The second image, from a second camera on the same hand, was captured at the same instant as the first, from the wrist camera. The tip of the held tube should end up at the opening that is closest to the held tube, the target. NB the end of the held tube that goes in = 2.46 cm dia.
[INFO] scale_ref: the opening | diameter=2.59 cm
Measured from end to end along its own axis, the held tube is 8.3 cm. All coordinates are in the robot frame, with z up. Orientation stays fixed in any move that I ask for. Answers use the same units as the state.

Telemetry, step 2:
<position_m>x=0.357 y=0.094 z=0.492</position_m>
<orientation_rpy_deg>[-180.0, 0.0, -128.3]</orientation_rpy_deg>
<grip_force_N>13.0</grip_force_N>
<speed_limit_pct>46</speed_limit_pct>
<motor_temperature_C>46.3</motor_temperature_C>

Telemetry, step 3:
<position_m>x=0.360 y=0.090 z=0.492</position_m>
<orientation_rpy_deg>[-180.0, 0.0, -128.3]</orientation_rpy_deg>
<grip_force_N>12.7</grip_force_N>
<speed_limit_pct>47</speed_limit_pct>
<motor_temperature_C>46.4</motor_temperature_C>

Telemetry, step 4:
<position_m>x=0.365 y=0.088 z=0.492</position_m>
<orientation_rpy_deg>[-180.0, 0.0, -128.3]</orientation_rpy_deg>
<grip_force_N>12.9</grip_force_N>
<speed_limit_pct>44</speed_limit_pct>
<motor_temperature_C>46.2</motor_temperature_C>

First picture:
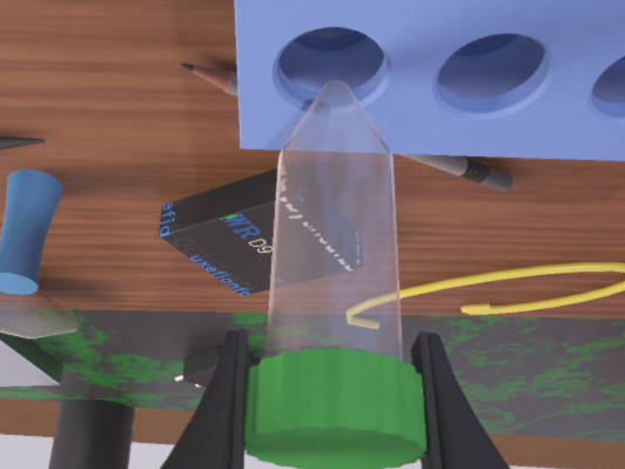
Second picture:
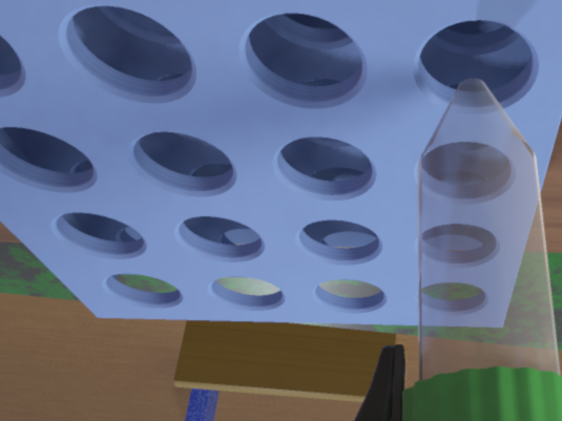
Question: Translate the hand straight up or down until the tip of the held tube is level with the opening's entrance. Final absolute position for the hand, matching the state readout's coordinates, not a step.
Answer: x=0.365 y=0.088 z=0.487
